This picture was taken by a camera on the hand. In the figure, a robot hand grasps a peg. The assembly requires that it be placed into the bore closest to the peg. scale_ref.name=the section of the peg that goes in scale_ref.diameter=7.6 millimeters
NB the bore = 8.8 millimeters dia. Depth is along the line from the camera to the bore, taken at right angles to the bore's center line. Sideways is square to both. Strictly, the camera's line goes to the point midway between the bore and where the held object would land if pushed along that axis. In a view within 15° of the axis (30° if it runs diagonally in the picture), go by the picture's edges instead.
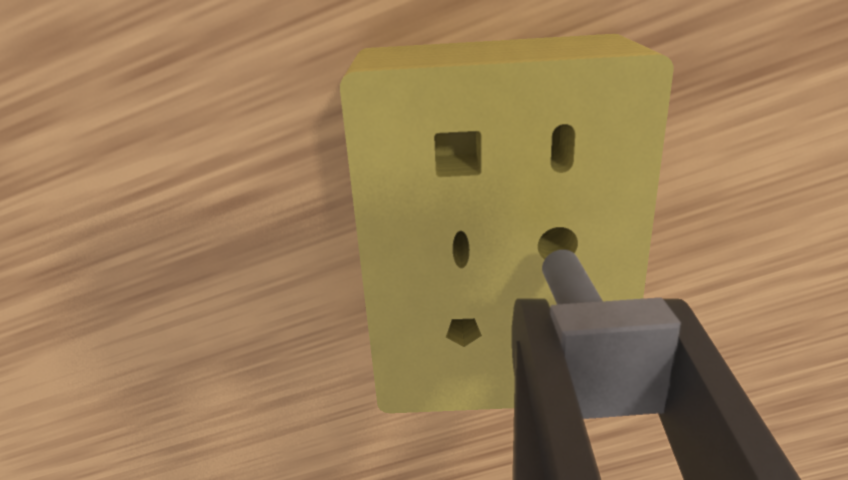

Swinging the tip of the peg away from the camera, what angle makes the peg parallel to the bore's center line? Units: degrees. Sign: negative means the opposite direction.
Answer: 1

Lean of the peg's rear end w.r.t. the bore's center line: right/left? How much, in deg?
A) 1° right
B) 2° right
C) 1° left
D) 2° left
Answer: B
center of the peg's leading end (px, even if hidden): (559, 265)
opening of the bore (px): (557, 245)
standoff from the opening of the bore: 9 mm
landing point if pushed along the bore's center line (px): (551, 245)
